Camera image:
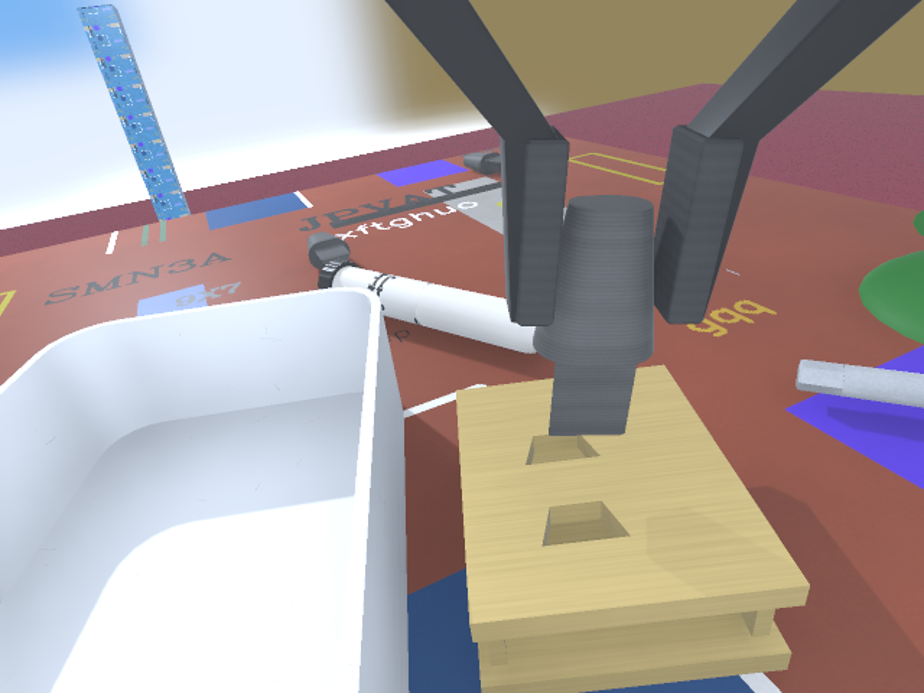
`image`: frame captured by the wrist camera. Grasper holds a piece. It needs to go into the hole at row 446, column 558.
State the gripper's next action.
Tilt the piece's rear end 6.8° left, pivoting on its tip. Shift the piece 5 mm left and 7 mm away from the camera. Then push it straight in.
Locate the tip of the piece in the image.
(581, 422)
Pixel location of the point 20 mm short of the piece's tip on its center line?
(593, 330)
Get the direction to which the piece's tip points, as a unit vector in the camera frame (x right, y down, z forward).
[0.00, 0.87, 0.50]
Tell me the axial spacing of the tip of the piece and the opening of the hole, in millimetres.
12 mm
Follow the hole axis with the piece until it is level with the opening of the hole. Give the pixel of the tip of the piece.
(582, 470)
